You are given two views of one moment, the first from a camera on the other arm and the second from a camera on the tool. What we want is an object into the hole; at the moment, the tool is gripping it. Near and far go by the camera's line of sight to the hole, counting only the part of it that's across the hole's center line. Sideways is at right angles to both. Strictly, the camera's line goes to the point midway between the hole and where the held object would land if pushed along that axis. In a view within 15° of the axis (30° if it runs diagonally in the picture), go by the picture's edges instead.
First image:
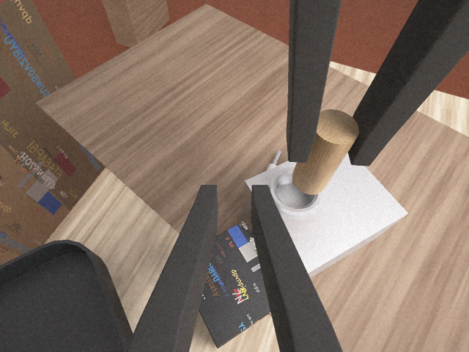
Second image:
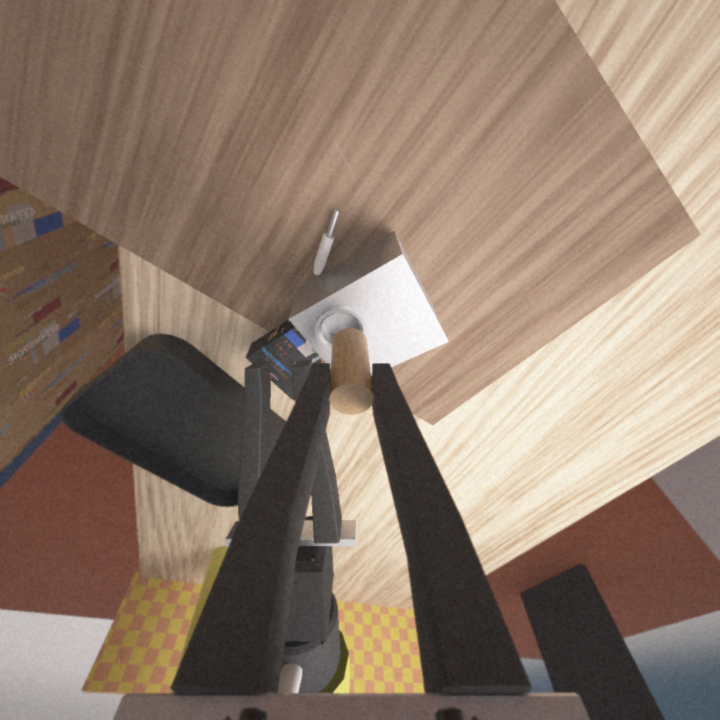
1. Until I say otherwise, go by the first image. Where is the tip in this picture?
(309, 179)

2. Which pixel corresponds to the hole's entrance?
(296, 188)

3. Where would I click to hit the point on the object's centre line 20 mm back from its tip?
(318, 160)

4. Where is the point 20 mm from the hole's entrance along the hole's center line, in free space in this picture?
(302, 172)

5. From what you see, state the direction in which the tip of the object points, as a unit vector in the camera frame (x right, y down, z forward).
[-0.04, 0.53, 0.85]

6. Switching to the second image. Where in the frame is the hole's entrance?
(340, 332)

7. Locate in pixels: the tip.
(349, 343)

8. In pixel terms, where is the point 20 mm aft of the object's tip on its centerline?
(350, 363)

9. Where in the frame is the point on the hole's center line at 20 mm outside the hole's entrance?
(339, 350)

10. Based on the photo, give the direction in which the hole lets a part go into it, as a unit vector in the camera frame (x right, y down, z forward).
[0.00, -0.61, 0.80]

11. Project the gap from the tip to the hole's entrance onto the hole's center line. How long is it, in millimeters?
12.7 mm

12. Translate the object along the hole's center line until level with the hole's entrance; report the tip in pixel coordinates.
(349, 331)

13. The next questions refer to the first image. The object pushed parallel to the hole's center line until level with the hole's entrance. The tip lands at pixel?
(304, 188)

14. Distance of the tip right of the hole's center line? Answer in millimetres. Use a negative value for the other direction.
5.4
